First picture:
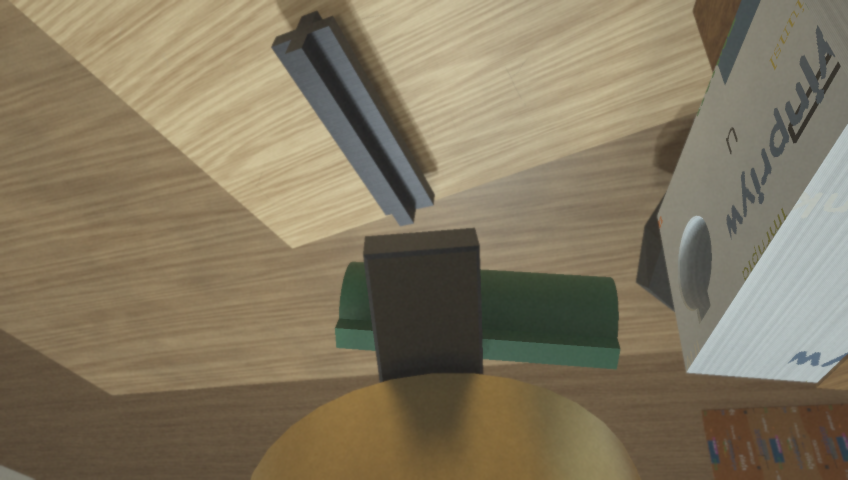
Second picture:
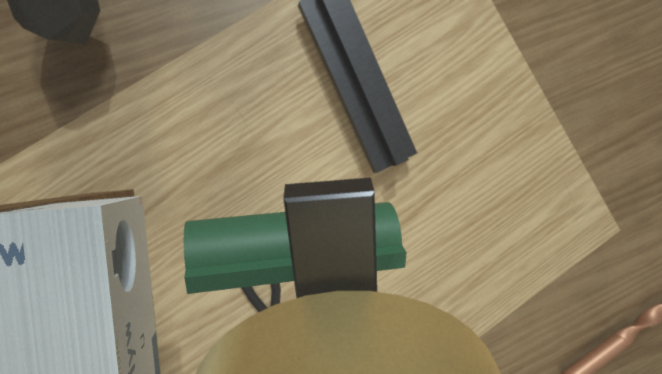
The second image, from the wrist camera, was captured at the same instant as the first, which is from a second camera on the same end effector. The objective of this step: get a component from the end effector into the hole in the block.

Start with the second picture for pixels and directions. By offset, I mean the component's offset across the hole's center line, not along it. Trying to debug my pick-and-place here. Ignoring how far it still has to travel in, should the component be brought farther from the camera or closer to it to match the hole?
Farther
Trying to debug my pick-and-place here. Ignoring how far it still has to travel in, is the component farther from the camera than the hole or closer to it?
Closer
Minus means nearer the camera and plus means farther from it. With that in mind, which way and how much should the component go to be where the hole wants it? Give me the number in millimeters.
+18.8 mm
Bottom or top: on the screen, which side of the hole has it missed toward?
bottom
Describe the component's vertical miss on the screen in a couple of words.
Too far down
